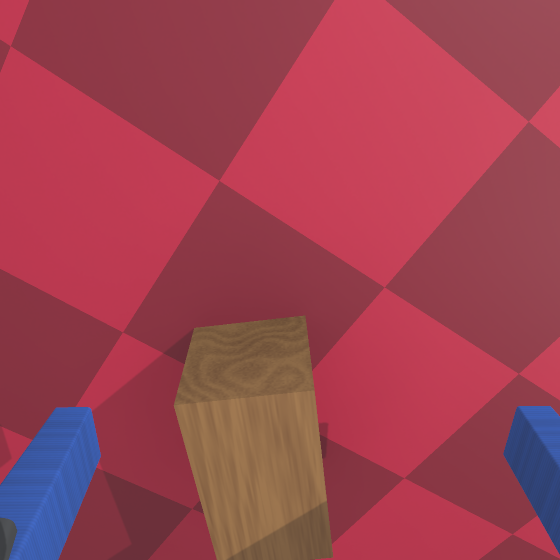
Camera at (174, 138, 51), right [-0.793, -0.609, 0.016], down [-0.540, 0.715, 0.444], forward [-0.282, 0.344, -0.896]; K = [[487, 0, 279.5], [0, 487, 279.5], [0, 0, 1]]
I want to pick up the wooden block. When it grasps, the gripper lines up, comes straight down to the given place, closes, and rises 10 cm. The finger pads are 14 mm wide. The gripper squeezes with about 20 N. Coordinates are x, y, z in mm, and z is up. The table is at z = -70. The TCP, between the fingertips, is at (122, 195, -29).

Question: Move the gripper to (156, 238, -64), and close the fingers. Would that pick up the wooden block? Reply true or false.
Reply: false
